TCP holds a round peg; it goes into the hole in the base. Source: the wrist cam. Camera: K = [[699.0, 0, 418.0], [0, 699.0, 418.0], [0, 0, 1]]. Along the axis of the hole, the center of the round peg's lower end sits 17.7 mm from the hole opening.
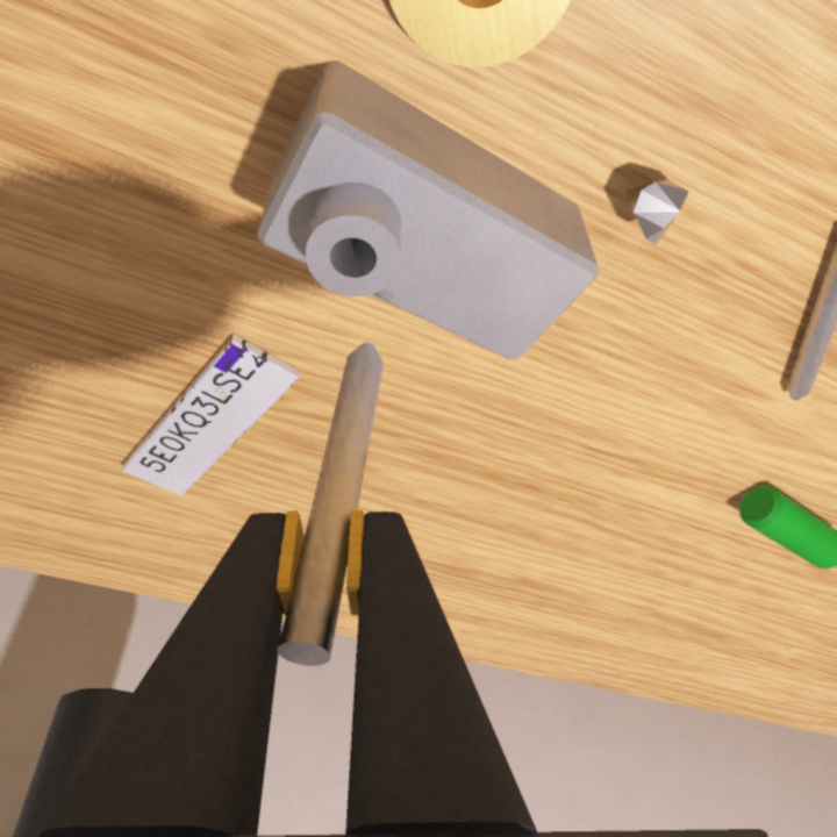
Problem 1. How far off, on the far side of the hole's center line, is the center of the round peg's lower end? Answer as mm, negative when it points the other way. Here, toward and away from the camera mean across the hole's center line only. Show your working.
Tip at (367, 348), hole at (353, 258)
Gap along the axis ≈ 17.7 mm
Pushed straight in, it lands at (370, 298)
Its miss has a component of 38.4 px away from the camera
Scale that way ≈ 3.67 px/mm
Offset = 38.4 / 3.67 = 10.5 mm
So: 10.5
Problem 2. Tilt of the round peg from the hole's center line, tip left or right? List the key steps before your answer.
Tip at (367, 348)
50 mm back along its center line: (326, 547)
If it were straight, that would be at (356, 548)
The difference has a component of 29.8 px left
At about 6.09 px/mm, that's 29.8 / 6.09 = 4.9 mm
Its back end leans asin(4.9 / 50) = 6° that way, so its tip points right
So: right
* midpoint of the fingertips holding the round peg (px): (327, 523)
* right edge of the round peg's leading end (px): (376, 350)
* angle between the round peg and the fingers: 6 degrees
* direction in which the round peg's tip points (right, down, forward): [0.09, -0.72, 0.68]
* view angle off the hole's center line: 34 degrees
